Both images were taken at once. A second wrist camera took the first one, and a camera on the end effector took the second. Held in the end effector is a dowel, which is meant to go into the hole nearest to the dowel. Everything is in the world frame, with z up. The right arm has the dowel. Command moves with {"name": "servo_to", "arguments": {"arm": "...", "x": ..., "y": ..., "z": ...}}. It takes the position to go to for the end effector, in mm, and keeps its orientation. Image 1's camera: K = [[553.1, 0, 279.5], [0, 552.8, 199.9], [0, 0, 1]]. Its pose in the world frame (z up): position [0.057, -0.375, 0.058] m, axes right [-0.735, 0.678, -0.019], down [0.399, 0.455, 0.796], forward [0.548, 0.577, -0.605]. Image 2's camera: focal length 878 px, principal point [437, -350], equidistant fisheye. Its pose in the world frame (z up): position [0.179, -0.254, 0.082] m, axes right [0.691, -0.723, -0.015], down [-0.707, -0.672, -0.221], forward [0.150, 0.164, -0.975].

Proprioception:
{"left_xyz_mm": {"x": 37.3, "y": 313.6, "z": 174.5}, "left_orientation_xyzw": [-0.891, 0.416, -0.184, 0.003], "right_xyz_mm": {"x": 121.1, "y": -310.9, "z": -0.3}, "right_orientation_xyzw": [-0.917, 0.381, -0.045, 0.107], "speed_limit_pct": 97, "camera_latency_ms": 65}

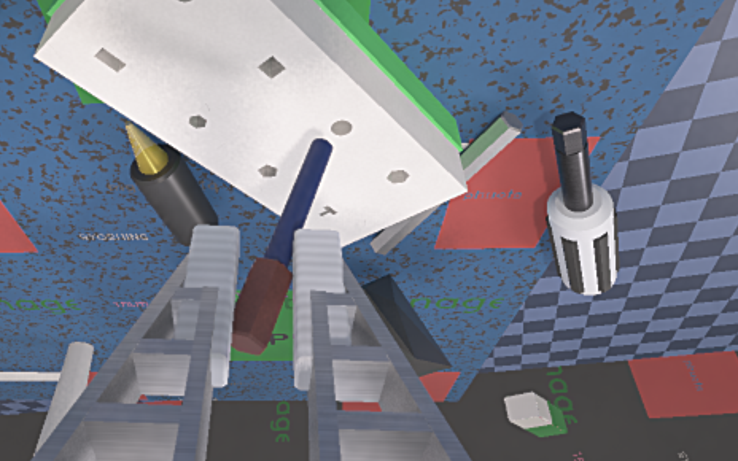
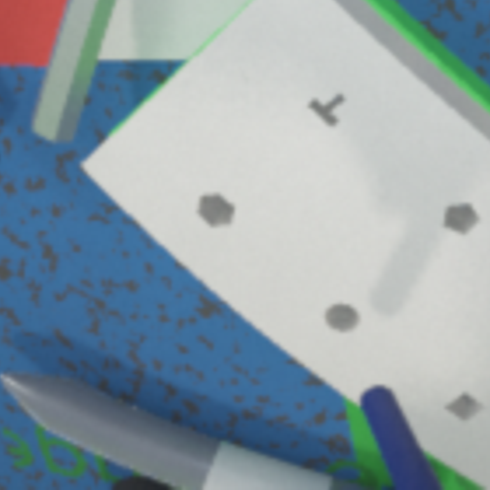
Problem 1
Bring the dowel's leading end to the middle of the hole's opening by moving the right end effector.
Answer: {"name": "servo_to", "arguments": {"arm": "right", "x": 121.8, "y": -302.1, "z": -12.7}}
